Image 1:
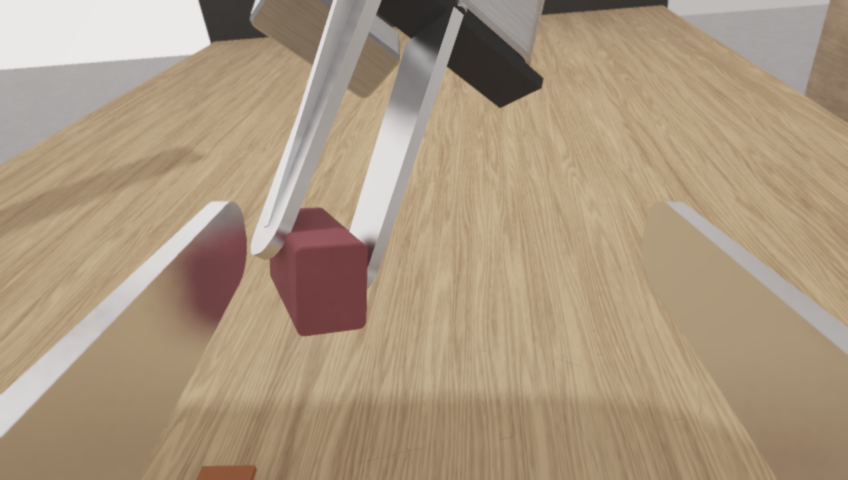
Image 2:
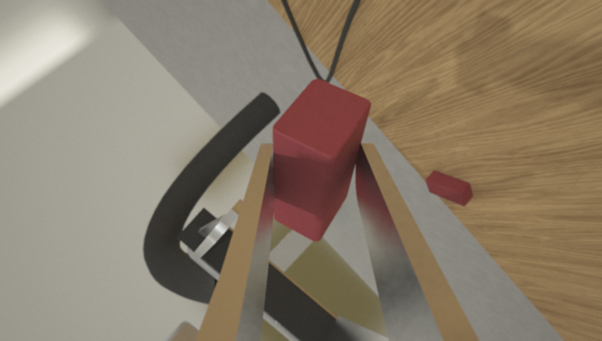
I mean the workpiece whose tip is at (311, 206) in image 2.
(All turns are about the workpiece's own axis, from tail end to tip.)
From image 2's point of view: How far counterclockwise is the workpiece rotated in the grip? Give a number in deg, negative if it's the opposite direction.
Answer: -30

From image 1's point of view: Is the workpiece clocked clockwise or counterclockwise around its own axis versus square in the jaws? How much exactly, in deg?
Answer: 30° counterclockwise

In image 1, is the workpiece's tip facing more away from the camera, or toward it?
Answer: Toward

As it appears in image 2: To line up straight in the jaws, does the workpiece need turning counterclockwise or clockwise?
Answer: Counterclockwise
